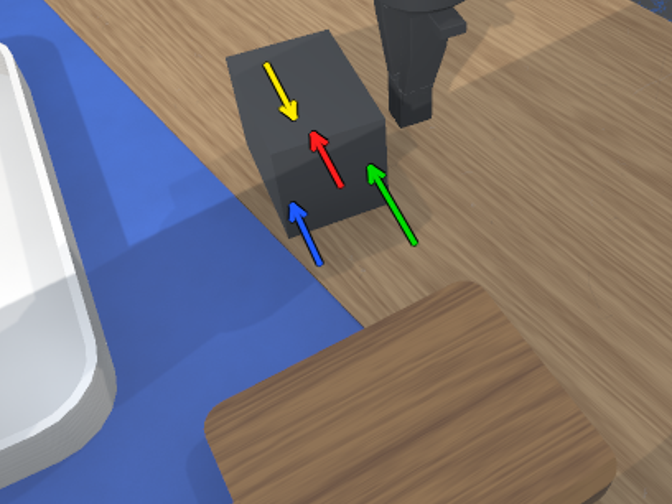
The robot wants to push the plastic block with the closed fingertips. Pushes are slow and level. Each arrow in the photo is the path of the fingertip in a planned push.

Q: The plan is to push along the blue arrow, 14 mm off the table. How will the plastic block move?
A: It slides, and turns clockwise by about 10° (seen from above).
